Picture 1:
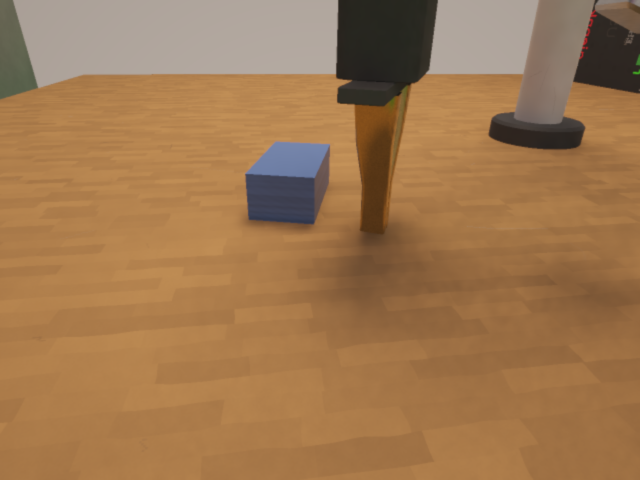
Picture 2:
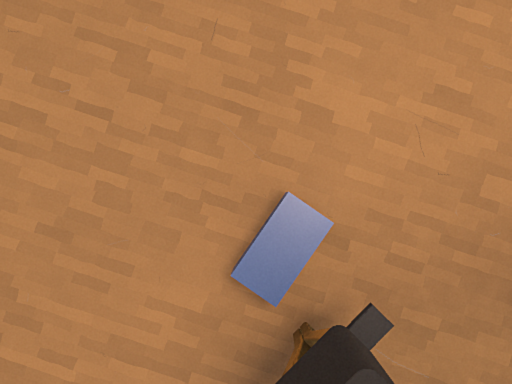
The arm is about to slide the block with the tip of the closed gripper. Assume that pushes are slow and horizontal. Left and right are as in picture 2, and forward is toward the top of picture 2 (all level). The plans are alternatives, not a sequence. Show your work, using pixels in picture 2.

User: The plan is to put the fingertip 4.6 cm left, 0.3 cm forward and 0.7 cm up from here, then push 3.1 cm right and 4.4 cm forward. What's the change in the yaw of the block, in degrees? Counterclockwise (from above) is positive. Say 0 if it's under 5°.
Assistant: Center of mass: [281, 247]
Path: [245, 332] to [285, 274]
Looking along the push, its line passes 1.5 cm right of the center of mass.
Pushing on the right turns it counterclockwise.
Answer: 16

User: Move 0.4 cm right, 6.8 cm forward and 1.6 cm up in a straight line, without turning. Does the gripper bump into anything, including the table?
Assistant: Path of the gripper's tip: [304, 333] to [312, 249]
Height above the table: 0.5 cm to 2.2 cm
After 5.4 cm, a finger hits the block at [298, 274].
Answer: Yes

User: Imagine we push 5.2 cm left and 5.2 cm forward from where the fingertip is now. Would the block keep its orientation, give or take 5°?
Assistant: Center of mass: [281, 247]
Path: [304, 333] to [238, 268]
Looking along the push, its line passes 3.6 cm left of the center of mass.
Pushing on the left turns it clockwise.
Answer: No.

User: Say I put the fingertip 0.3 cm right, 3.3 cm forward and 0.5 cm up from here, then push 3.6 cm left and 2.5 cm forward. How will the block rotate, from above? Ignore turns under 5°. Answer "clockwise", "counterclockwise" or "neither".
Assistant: Center of mass: [281, 247]
Path: [309, 292] to [261, 260]
Looking along the push, its line passes 1.7 cm left of the center of mass.
Pushing on the left turns it clockwise.
Answer: clockwise

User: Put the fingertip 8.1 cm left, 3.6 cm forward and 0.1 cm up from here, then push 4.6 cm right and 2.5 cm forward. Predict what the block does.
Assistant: Center of mass: [281, 247]
Path: [202, 288] to [261, 256]
The line of the push goes through the center of mass.
That leaves almost no lever to turn it.
Answer: It slides along with almost no turn.

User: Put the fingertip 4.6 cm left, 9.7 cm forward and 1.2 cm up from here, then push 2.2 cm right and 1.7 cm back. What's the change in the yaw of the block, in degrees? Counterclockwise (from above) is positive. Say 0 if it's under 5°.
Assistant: Center of mass: [281, 247]
Path: [246, 210] to [276, 232]
Looking along the push, its line passes 0.6 cm left of the center of mass.
Pushing on the left turns it clockwise.
Answer: -11
